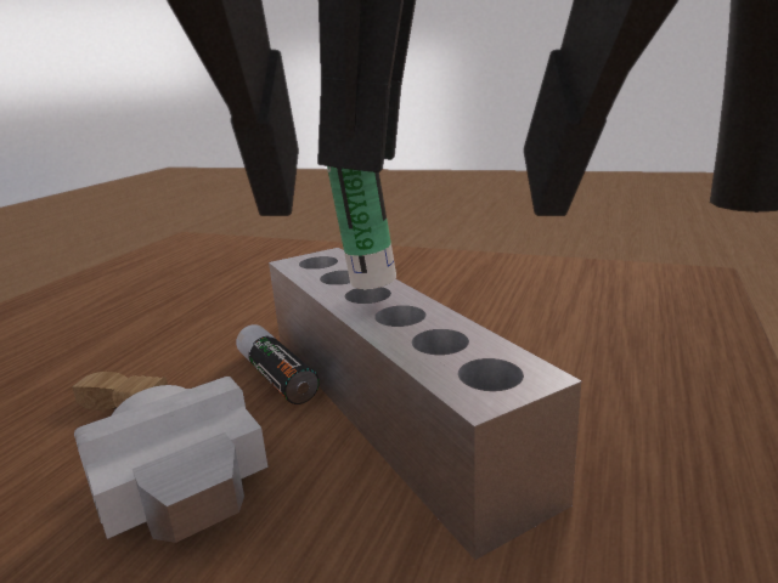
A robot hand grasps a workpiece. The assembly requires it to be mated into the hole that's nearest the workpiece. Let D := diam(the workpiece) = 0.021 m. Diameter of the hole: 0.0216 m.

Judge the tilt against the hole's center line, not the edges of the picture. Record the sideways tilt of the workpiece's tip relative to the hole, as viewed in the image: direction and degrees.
Right, 6°

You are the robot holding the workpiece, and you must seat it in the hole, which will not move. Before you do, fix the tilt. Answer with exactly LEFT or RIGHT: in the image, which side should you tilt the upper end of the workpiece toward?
RIGHT

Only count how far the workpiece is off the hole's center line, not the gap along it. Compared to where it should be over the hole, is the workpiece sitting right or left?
right

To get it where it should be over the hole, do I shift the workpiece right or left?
left

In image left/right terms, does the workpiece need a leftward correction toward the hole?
Yes

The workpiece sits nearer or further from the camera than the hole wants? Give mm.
Nearer, 4.4 mm.

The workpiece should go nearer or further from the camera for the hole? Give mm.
Further, 4.4 mm.
